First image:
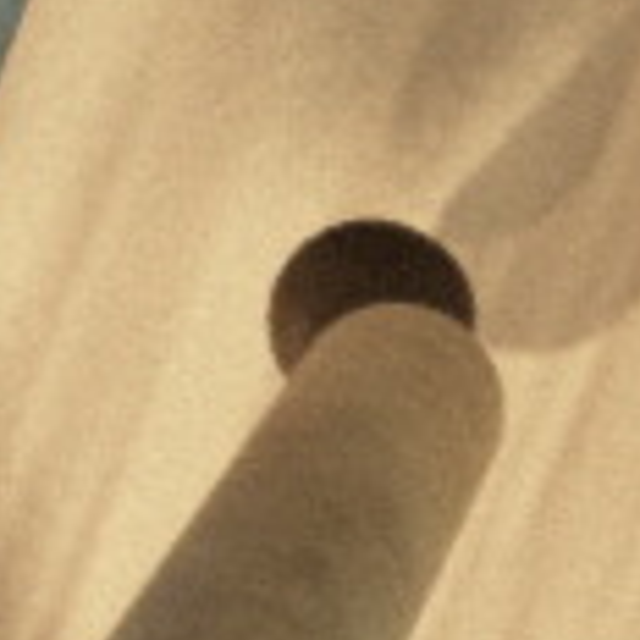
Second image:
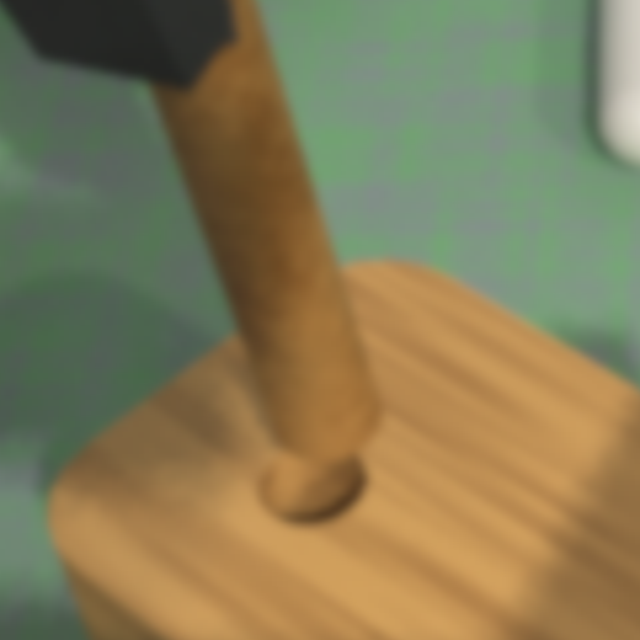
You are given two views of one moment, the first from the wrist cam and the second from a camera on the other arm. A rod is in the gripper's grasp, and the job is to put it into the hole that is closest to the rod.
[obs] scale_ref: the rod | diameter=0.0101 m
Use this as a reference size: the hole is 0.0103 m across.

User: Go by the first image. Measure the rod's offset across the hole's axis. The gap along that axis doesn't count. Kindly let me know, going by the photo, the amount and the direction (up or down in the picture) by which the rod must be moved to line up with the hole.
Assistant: Up, 2 mm

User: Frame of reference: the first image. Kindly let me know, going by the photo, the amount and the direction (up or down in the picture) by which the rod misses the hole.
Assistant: Down, 2 mm

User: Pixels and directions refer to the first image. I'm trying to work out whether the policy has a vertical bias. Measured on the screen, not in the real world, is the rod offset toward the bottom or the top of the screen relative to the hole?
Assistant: Bottom

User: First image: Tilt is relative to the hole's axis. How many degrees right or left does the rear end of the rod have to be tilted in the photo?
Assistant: 6° right.

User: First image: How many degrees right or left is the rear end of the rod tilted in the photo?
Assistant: 6° left.

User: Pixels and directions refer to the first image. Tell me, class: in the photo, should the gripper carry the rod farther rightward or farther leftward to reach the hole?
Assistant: It should carry it farther leftward.
